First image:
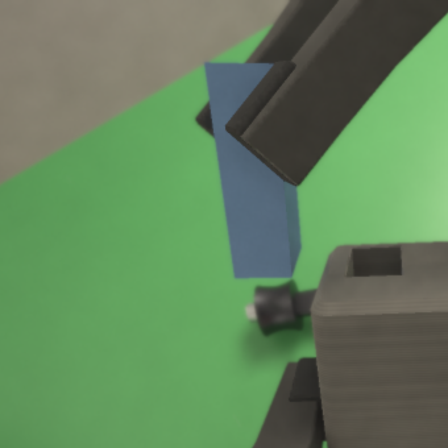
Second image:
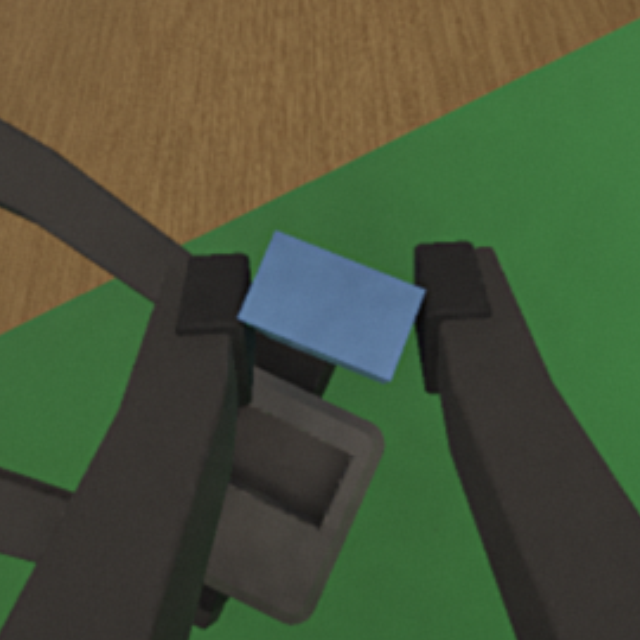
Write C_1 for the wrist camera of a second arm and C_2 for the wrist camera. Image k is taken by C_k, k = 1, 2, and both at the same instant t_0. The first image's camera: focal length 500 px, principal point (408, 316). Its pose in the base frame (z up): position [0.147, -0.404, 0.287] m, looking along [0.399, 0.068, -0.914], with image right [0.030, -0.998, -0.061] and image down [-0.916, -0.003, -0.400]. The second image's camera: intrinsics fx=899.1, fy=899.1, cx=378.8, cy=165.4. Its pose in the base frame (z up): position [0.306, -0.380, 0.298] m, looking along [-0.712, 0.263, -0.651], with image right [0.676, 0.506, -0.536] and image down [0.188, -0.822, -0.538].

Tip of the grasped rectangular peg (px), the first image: (270, 261)
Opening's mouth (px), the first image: (375, 259)
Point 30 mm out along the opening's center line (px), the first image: (367, 116)
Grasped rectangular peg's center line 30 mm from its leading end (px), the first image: (255, 117)
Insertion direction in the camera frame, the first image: [0.03, 0.90, 0.43]
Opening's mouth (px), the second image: (278, 463)
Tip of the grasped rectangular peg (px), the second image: (340, 327)
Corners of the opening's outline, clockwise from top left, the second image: (238, 400), (352, 455), (320, 528), (203, 471)
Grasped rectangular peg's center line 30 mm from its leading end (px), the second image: (334, 311)
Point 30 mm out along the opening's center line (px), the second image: (262, 472)
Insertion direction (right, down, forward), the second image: [-0.04, 0.28, 0.96]
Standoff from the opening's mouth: 0.5 mm
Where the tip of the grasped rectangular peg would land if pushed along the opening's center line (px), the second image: (340, 327)
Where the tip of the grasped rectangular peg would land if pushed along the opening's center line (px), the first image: (271, 264)
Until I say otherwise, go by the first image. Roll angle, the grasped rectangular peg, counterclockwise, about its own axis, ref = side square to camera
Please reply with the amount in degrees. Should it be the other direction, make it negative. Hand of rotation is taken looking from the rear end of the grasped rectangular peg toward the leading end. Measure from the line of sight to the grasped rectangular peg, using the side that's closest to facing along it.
-11
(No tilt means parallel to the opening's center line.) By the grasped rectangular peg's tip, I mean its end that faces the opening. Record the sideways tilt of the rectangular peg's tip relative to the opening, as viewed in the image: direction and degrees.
Left, 2°
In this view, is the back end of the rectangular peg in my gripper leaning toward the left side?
No
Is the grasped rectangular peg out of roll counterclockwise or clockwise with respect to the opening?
Counterclockwise
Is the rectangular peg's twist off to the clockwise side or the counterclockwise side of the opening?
counterclockwise
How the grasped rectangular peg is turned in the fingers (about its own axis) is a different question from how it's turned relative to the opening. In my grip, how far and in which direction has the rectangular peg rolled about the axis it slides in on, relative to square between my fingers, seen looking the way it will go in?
25° clockwise
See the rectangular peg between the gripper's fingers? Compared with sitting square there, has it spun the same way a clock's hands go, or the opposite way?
It has spun the same way as a clock's hands, by 25°.
